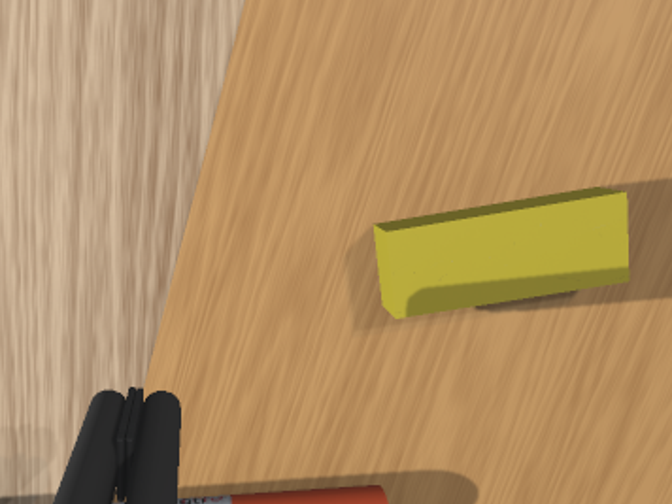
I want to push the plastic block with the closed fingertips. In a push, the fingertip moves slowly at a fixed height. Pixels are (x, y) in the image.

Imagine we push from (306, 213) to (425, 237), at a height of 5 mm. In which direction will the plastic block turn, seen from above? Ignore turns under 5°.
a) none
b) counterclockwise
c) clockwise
a

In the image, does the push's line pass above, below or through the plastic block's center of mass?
Through it

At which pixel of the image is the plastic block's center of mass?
(497, 252)

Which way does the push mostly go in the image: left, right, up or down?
right
